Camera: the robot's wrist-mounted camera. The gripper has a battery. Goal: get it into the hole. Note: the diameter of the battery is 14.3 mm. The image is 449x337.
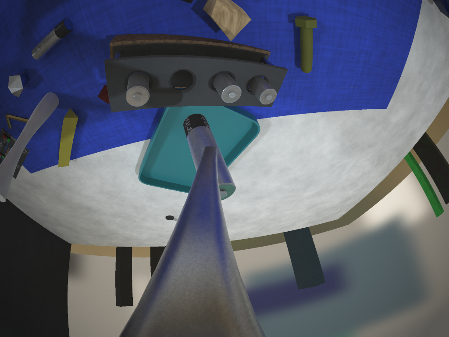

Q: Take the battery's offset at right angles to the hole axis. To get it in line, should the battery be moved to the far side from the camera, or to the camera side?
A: To the camera side, 12 mm.
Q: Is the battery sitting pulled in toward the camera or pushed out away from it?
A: Pushed out away from the camera, 12 mm.
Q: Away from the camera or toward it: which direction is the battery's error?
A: Away from the camera.
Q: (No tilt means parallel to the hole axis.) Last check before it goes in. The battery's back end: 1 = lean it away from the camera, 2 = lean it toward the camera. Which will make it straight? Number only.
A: 1
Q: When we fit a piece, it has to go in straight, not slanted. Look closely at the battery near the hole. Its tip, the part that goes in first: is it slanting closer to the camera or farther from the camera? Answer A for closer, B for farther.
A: B
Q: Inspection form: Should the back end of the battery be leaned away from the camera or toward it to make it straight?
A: The back end should be leaned 2° away from the camera.
